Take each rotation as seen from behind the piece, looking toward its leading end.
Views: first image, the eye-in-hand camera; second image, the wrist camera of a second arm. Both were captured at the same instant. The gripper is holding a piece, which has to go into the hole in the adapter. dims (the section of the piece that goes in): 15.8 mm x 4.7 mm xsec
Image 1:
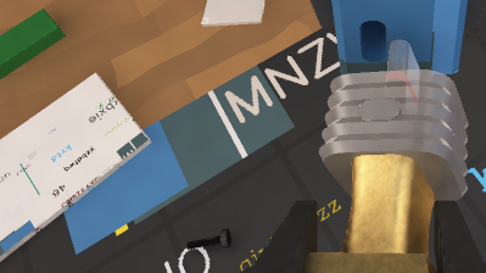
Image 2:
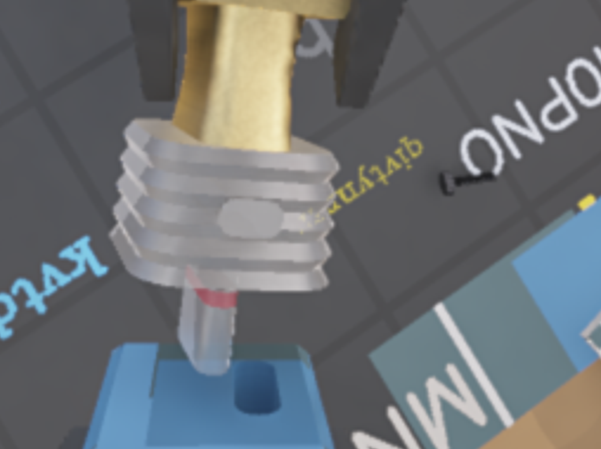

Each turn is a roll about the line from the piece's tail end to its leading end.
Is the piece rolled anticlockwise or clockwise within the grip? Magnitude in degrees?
Anticlockwise, 14°
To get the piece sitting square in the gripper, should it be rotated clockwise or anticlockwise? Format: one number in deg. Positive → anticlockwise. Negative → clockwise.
-14
